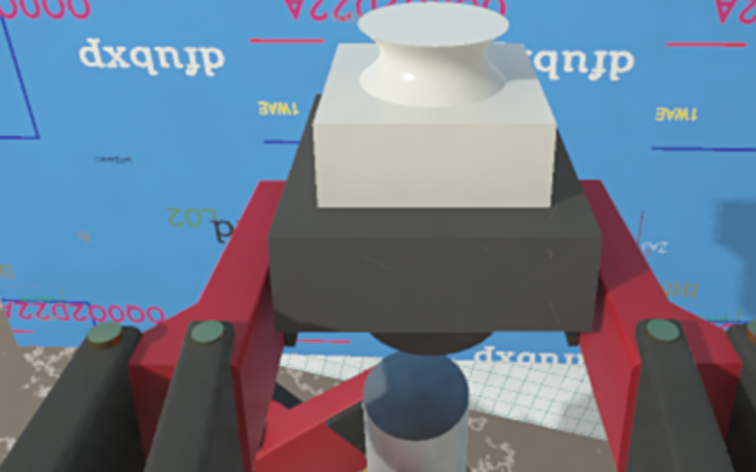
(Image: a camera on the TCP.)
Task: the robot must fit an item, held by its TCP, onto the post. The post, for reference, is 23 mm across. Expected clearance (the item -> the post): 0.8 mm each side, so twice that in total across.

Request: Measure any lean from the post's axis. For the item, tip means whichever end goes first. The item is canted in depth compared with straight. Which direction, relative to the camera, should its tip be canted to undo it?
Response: Away from the camera
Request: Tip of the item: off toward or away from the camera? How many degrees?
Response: Toward, 8.3°
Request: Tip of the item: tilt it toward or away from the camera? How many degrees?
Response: Away, 8.3°
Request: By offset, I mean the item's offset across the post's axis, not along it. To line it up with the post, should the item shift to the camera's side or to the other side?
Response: the camera's side
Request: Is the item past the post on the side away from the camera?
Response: Yes
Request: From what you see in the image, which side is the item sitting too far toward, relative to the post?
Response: The right
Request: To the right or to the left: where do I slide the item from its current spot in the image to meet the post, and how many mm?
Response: To the left, 3.2 mm
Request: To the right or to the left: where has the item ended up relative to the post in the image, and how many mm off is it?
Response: To the right, 3.2 mm
